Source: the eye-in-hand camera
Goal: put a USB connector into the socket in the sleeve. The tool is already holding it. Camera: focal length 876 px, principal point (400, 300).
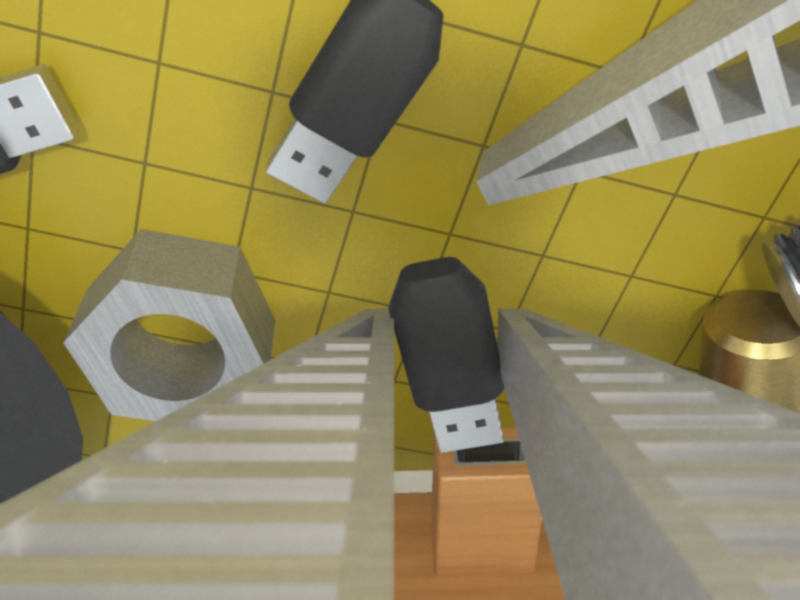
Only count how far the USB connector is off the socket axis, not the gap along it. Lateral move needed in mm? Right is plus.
3.8 mm

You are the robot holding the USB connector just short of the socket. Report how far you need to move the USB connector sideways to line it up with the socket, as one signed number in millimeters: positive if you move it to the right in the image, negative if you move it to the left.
+3.8 mm

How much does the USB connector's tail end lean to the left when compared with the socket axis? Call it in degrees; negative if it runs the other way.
13.1

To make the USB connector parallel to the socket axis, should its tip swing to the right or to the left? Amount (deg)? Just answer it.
left, 13.1°

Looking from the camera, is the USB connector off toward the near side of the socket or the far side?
Near side

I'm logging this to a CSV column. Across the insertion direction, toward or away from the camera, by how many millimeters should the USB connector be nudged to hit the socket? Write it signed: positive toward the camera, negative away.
-1.5

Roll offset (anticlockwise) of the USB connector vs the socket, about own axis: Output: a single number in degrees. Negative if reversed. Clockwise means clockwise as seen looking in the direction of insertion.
-2.1

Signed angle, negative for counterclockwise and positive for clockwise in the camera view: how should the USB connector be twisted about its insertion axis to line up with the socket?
-2.1°

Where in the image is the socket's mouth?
(490, 451)

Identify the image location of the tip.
(470, 440)

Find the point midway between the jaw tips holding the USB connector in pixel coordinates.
(445, 334)

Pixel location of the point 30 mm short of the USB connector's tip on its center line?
(439, 310)

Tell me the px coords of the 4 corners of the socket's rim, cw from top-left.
(455, 442), (521, 441), (525, 460), (458, 462)

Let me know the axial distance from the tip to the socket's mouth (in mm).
4.0 mm

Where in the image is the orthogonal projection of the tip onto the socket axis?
(491, 436)

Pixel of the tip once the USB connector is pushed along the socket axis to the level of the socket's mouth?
(469, 455)

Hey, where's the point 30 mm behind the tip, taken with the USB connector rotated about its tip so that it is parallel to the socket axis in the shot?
(480, 311)
